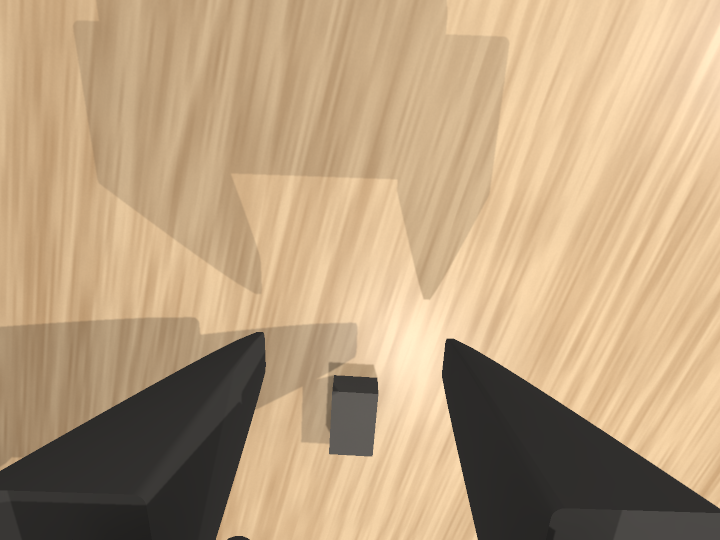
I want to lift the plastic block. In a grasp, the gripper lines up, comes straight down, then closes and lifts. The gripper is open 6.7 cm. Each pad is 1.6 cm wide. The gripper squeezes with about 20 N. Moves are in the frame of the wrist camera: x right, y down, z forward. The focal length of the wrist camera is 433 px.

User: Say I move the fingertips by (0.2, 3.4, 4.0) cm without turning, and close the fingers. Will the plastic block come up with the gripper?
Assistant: Yes

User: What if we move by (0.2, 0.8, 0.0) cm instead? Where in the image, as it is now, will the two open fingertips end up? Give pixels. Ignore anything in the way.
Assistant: (271, 373) and (450, 379)
